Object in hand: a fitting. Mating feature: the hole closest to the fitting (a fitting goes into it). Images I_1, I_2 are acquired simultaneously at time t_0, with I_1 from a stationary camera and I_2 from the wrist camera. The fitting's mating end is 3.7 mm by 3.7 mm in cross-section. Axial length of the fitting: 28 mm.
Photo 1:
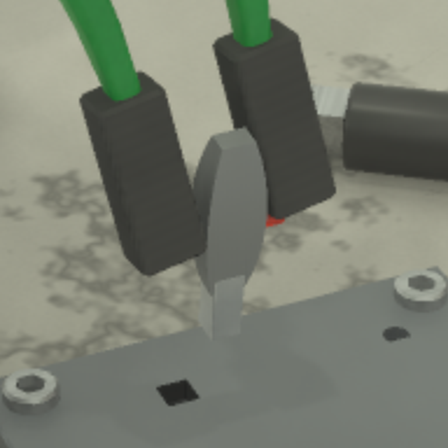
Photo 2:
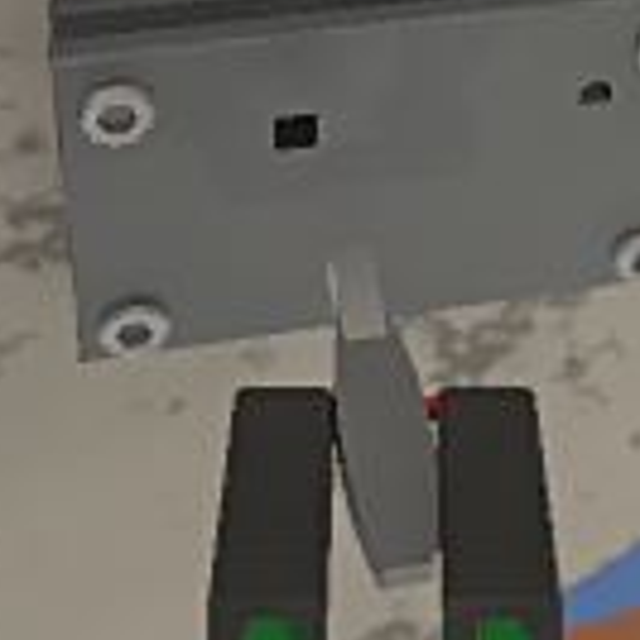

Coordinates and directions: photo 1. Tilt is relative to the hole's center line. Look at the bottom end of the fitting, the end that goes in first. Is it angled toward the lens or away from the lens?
away

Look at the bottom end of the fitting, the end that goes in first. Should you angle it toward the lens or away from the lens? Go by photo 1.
toward

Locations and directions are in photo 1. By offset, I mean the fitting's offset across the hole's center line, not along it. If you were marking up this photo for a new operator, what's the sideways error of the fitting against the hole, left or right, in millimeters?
Right, 4.7 mm

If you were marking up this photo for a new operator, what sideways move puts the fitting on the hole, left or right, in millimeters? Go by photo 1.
Left, 4.7 mm

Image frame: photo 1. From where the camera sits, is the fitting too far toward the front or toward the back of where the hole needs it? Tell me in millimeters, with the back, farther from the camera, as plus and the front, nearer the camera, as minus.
-3.0 mm

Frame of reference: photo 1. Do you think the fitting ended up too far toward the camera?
Yes

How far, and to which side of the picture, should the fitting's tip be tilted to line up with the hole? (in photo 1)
2.3° to the right
